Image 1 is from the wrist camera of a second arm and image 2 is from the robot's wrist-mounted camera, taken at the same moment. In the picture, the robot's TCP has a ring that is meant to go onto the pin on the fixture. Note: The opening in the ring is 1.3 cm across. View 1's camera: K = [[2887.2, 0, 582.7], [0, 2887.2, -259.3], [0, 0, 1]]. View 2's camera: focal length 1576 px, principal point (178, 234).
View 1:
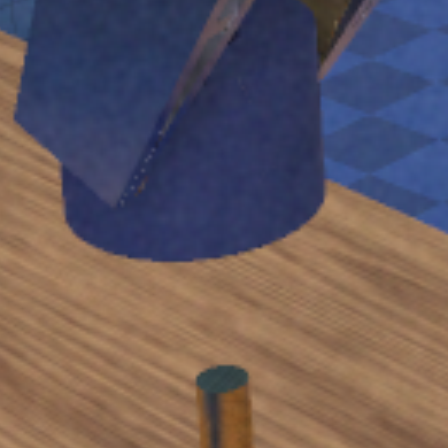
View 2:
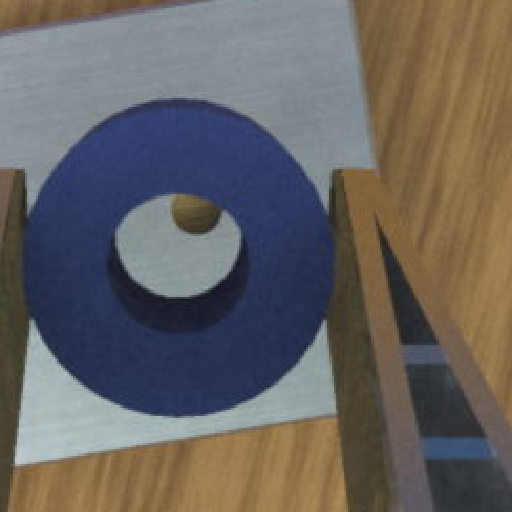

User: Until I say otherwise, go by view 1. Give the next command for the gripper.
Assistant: It's lined up and straight, so guide it straight on.
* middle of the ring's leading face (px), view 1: (196, 201)
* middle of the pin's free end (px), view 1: (222, 378)
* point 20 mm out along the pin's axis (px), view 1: (210, 219)
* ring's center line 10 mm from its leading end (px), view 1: (189, 118)
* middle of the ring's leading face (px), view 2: (178, 235)
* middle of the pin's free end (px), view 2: (196, 210)
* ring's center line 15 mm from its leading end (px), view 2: (178, 256)
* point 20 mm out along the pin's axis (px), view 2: (199, 231)
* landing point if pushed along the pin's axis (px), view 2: (178, 210)
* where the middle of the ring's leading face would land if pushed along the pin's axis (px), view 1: (210, 387)
